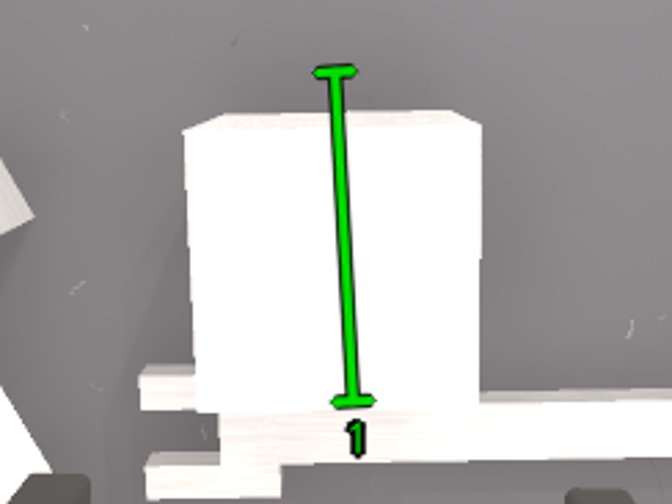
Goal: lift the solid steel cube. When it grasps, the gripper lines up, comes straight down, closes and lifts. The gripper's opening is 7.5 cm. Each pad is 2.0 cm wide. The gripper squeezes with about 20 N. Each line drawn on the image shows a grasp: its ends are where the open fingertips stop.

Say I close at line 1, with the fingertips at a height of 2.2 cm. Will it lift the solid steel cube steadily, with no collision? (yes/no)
yes
